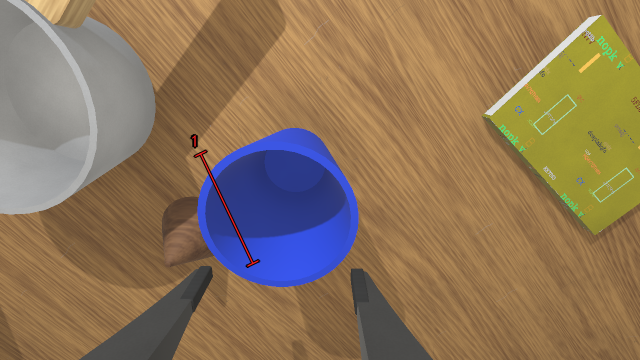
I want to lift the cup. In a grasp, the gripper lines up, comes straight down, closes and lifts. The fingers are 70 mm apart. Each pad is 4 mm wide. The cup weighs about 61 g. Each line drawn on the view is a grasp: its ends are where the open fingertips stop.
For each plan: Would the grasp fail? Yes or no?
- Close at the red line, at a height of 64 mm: Yes
